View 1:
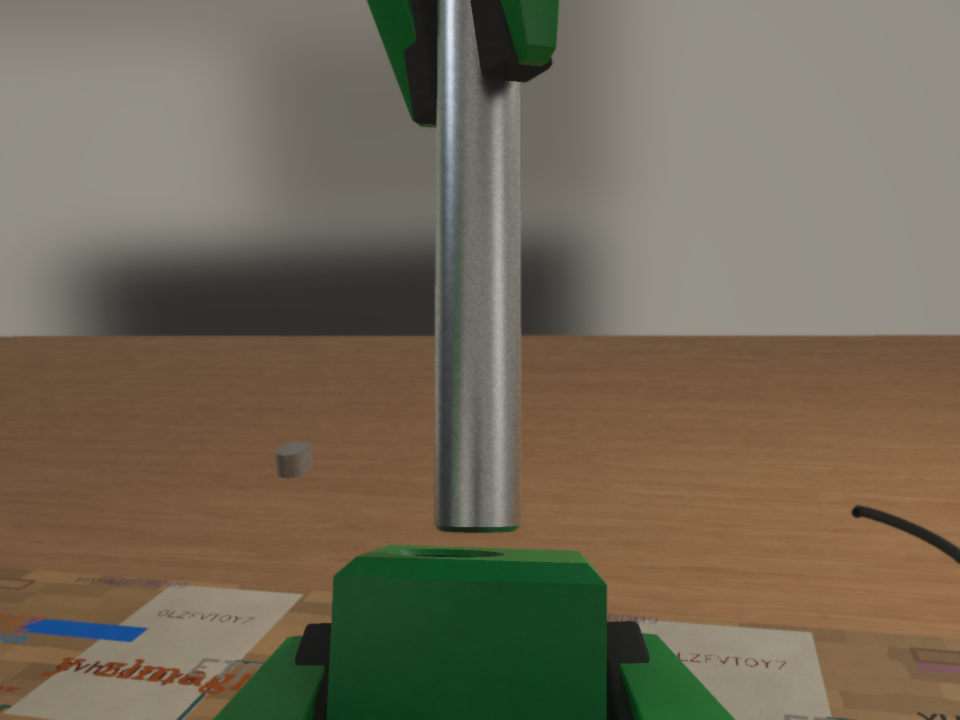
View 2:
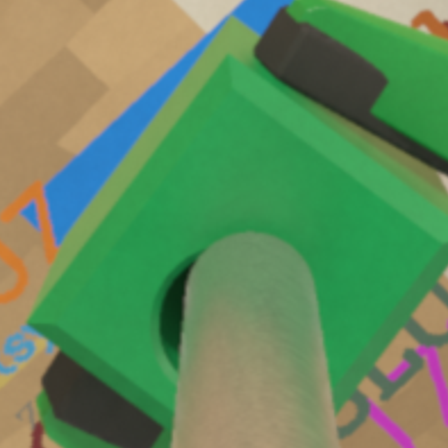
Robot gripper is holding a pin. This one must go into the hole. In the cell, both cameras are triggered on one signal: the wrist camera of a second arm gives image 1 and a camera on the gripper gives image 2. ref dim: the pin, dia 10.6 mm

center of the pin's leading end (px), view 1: [477, 530]
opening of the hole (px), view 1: [446, 552]
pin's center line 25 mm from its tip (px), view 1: [477, 324]
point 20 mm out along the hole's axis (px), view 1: [451, 385]
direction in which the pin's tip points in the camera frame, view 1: [0.00, 0.99, -0.13]
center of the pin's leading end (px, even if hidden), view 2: [250, 293]
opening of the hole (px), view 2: [233, 326]
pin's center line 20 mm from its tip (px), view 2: [252, 363]
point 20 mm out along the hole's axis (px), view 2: [231, 391]
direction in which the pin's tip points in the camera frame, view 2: [0.00, -0.04, 1.00]
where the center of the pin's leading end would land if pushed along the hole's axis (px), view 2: [250, 286]
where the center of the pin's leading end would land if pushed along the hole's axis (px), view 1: [476, 553]
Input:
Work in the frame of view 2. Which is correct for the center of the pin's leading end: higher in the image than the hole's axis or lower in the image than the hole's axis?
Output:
higher
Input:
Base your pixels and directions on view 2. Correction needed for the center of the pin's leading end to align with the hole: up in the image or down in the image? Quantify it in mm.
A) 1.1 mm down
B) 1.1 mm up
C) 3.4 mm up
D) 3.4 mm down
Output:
D
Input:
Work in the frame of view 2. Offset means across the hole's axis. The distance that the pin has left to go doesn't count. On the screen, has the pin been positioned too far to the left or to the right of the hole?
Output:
It has been positioned too far to the right.
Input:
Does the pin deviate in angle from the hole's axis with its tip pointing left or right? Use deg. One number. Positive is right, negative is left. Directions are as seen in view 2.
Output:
0
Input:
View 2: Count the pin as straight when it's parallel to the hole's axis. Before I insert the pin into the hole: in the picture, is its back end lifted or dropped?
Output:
Dropped
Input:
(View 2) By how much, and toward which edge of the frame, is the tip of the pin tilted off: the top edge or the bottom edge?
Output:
2° toward the top edge
